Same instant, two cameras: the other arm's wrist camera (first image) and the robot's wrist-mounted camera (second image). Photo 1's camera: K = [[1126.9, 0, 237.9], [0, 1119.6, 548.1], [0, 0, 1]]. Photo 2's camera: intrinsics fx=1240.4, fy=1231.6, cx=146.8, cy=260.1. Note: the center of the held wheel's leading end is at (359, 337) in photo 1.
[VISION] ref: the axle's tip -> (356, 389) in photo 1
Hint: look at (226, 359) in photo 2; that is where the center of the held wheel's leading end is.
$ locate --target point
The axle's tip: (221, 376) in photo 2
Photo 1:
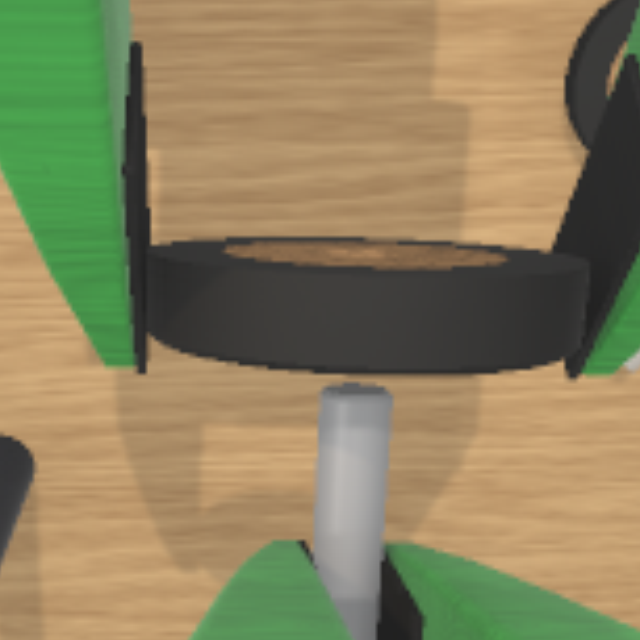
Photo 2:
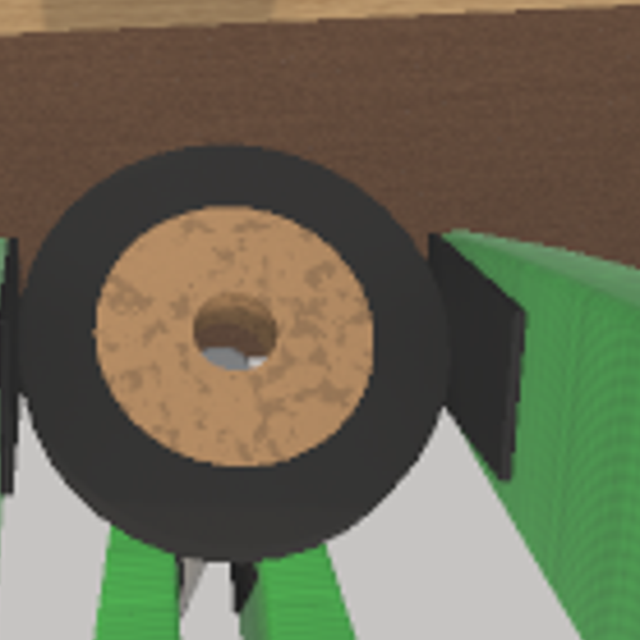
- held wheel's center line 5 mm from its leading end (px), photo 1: (362, 291)
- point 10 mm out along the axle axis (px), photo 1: (361, 298)
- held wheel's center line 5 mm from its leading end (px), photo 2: (231, 344)
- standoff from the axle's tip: 5.8 mm
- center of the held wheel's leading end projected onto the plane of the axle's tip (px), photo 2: (221, 376)
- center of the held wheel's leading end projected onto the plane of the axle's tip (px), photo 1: (356, 389)

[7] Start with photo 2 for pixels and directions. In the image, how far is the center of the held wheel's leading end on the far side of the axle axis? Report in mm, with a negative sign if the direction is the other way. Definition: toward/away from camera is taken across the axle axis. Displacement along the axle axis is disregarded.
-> 0.0
